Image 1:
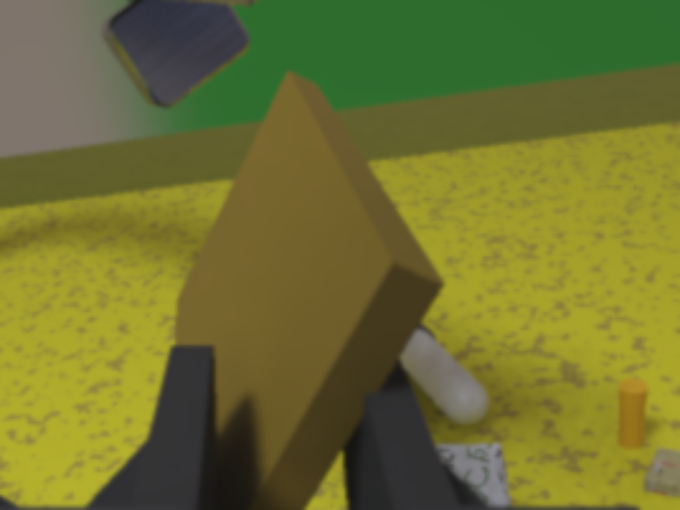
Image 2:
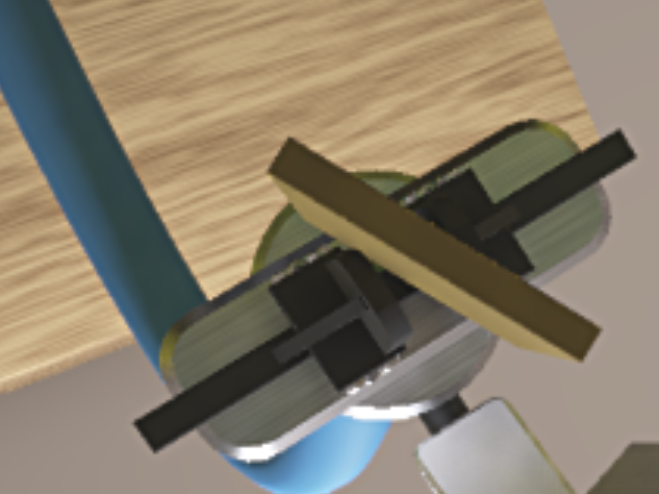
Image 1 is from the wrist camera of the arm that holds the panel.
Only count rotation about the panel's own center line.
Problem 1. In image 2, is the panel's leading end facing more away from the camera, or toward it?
Toward
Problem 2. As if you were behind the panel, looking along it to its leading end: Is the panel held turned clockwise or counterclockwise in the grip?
Clockwise
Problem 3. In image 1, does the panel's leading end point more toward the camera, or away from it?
Away
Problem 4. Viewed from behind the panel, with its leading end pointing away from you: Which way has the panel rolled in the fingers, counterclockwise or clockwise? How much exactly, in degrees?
26 degrees clockwise
